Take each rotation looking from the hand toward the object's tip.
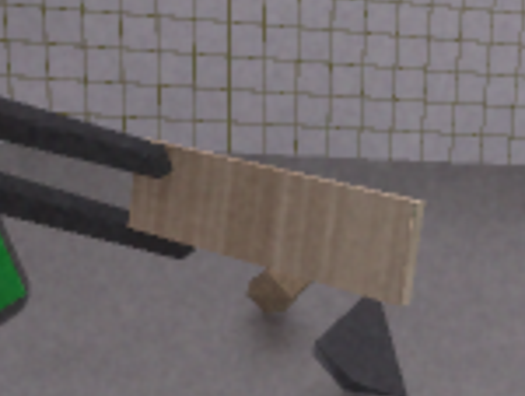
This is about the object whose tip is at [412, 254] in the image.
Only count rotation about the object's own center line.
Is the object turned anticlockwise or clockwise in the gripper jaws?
Anticlockwise
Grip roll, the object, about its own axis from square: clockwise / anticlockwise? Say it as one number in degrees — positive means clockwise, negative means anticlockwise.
-28
